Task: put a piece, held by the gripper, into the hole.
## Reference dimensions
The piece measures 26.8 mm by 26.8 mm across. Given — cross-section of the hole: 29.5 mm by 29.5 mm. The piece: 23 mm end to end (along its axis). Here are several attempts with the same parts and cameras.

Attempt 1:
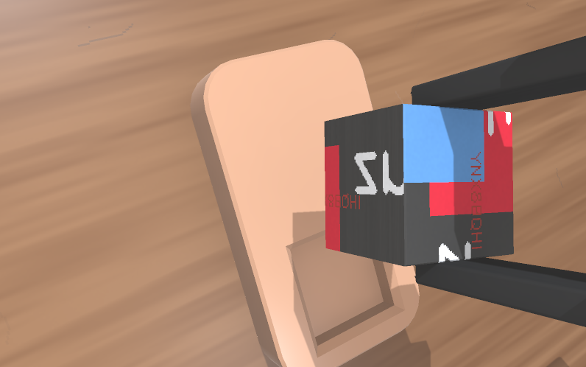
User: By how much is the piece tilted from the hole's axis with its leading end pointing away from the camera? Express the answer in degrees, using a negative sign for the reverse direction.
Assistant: -1
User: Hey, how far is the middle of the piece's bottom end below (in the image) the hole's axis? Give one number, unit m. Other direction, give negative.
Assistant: -0.025
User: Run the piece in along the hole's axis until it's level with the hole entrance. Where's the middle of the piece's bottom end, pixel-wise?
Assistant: x=308, y=185
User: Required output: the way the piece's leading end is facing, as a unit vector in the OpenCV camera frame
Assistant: [-0.40, 0.01, 0.92]
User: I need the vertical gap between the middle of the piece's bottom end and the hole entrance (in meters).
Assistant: 0.028 m

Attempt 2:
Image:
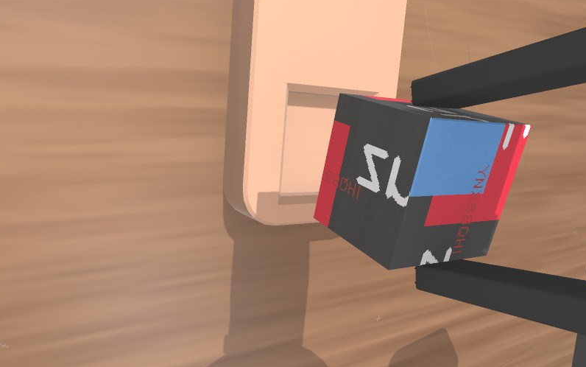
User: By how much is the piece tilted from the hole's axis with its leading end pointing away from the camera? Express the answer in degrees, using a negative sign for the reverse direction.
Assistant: -1
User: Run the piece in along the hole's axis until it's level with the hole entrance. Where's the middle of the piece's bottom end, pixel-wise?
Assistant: x=296, y=146
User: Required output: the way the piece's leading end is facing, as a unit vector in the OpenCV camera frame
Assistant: [-0.44, -0.34, 0.83]
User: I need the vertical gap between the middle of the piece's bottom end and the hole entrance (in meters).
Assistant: 0.030 m

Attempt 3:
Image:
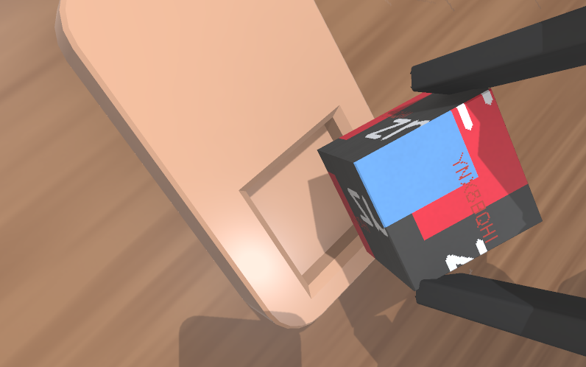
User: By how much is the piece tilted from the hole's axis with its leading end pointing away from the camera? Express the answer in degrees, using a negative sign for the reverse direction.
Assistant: 19
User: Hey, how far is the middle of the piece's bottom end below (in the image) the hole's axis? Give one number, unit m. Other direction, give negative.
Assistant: -0.008
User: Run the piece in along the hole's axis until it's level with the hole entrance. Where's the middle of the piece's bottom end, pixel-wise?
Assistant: x=358, y=171
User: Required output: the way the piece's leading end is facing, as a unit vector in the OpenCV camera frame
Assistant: [-0.11, -0.17, 0.98]
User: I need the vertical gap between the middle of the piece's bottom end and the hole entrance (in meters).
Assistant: 0.012 m

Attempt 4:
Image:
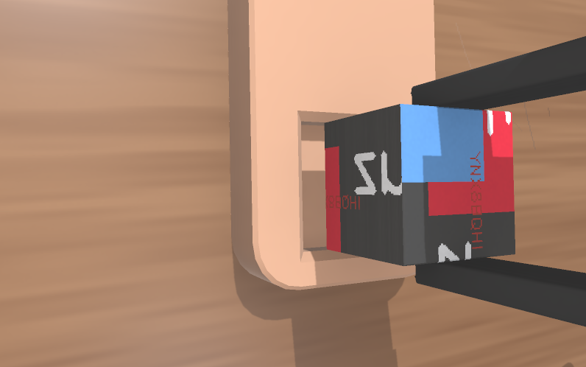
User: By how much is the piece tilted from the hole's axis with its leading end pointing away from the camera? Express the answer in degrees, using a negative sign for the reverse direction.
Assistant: 0
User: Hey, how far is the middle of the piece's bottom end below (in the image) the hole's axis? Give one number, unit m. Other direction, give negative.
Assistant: 0.000
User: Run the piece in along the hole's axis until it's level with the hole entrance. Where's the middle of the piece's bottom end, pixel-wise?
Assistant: x=361, y=185
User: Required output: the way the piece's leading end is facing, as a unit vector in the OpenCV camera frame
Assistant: [-0.38, 0.02, 0.92]
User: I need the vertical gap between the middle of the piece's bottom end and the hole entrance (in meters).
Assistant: 0.005 m

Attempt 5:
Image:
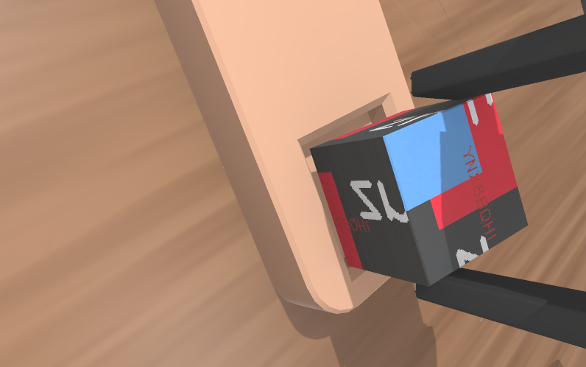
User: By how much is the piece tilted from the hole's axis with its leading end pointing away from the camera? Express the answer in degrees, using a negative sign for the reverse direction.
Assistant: 11
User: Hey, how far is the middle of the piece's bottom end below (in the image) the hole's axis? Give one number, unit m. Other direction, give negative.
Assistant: 0.001
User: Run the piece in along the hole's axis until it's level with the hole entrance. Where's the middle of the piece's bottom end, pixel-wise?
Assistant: x=366, y=186
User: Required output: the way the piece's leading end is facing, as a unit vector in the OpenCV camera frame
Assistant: [-0.38, 0.02, 0.92]
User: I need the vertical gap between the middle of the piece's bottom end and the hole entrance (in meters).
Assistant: 0.003 m

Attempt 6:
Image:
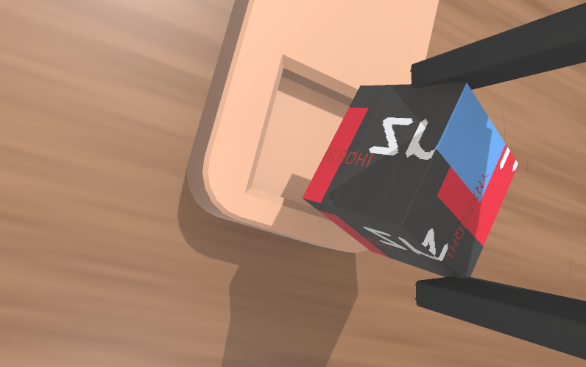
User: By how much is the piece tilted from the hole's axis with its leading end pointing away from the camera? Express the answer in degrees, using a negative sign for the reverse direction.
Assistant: -11
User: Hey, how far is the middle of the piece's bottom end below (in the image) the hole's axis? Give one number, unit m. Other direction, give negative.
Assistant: 0.007
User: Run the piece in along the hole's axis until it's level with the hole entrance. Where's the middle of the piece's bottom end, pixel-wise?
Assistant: x=335, y=174
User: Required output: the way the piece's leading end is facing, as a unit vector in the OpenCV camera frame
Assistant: [-0.57, -0.15, 0.81]
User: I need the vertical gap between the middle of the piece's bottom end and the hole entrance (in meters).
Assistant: 0.011 m

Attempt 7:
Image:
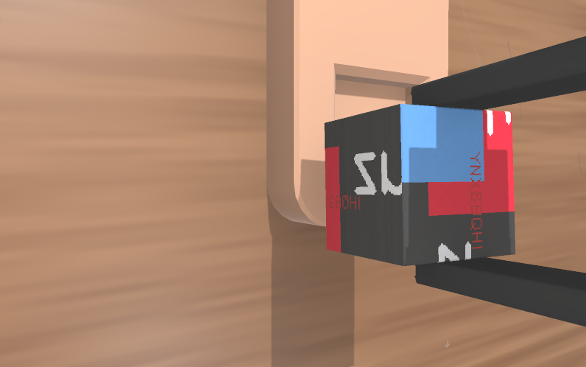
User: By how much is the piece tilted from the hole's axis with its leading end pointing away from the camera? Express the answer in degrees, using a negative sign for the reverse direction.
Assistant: 5
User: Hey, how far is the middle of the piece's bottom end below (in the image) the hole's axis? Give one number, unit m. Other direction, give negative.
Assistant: 0.012
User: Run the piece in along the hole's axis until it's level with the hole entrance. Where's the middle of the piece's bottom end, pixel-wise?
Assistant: x=344, y=184
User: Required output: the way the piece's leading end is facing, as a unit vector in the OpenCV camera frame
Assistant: [-0.38, 0.02, 0.92]
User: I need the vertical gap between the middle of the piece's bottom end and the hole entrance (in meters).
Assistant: 0.010 m

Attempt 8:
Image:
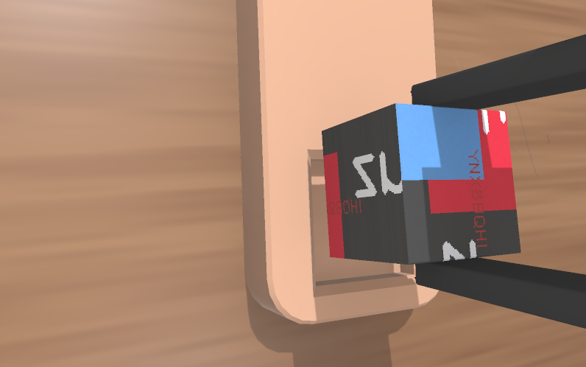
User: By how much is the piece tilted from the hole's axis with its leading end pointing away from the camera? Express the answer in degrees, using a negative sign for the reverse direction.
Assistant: 0
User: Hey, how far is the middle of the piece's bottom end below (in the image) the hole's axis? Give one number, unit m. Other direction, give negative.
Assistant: -0.006
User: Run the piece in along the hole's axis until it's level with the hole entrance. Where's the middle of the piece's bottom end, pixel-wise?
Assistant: x=355, y=193
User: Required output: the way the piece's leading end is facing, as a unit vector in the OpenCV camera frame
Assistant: [-0.38, 0.10, 0.92]
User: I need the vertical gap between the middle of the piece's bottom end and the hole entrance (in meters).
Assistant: 0.007 m
